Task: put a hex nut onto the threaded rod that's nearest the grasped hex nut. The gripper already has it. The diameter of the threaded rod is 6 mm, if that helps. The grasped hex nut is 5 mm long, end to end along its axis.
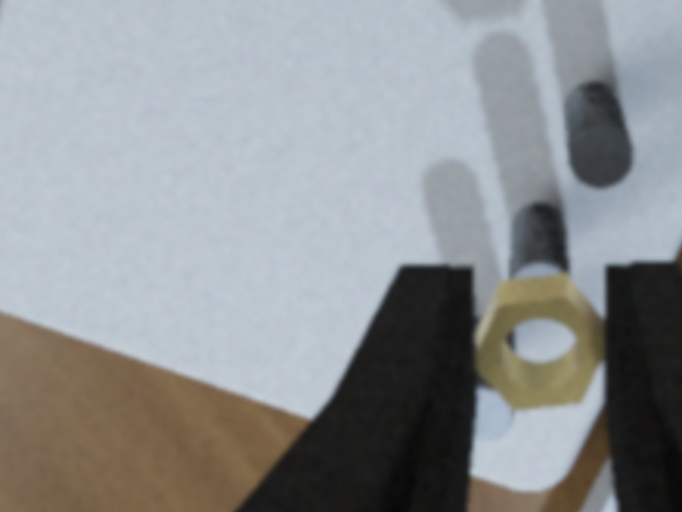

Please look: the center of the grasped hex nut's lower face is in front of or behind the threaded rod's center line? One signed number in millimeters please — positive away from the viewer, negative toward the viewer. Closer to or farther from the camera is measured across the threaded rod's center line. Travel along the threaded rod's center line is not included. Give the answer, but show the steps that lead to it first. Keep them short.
Leading end at (540, 327), threaded rod at (539, 291)
Gap along the axis ≈ 7.3 mm
Pushed straight on, it lands at (539, 291)
Its miss has a component of 0.0 px away from the viewer
Scale that way ≈ 10.16 px/mm
Offset = 0.0 / 10.16 = 0.0 mm
Final answer: 0.0
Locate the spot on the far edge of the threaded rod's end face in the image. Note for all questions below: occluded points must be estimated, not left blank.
(540, 321)
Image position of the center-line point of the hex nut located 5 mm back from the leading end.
(540, 355)
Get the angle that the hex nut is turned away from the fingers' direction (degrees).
0°
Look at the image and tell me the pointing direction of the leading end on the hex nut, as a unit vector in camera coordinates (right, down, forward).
[-0.04, -0.35, 0.94]
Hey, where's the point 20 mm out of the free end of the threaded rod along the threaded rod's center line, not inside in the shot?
(540, 402)
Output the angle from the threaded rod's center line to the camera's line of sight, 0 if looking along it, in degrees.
24°
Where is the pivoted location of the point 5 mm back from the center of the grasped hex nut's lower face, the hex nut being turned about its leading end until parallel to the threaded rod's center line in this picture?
(540, 355)
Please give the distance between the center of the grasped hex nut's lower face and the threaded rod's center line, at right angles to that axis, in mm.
0.0 mm
